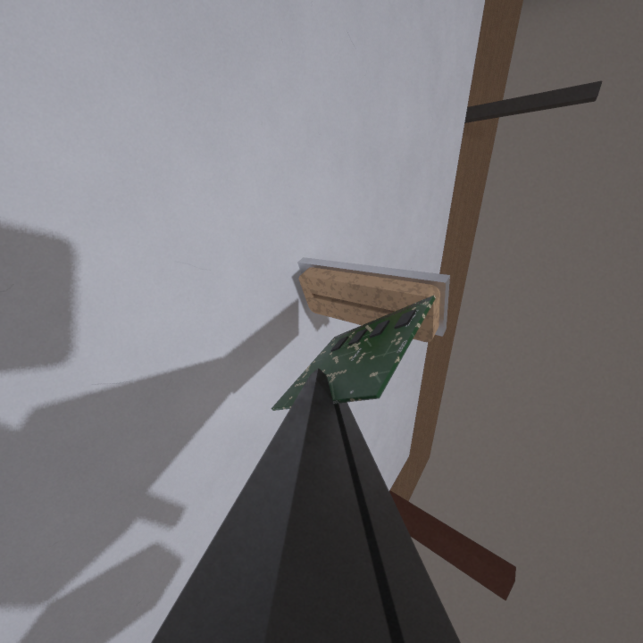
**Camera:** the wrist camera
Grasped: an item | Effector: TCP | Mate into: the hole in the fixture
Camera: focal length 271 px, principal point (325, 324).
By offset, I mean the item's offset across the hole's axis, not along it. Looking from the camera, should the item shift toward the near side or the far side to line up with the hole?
Far side
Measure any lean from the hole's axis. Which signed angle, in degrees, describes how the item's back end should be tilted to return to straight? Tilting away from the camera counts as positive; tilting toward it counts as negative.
+7.8°
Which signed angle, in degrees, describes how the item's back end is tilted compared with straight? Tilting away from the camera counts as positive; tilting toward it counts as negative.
-7.8°
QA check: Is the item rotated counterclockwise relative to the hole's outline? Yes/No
Yes
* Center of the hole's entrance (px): (360, 306)
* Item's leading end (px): (376, 320)
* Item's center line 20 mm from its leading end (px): (358, 344)
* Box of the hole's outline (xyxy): [311, 293, 421, 322]
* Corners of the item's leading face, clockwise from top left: (335, 335), (431, 295), (433, 298), (337, 337)
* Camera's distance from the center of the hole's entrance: 15.4 cm
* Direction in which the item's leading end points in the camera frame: [0.54, -0.56, 0.63]
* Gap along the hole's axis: 9.2 mm
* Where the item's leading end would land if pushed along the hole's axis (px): (383, 309)
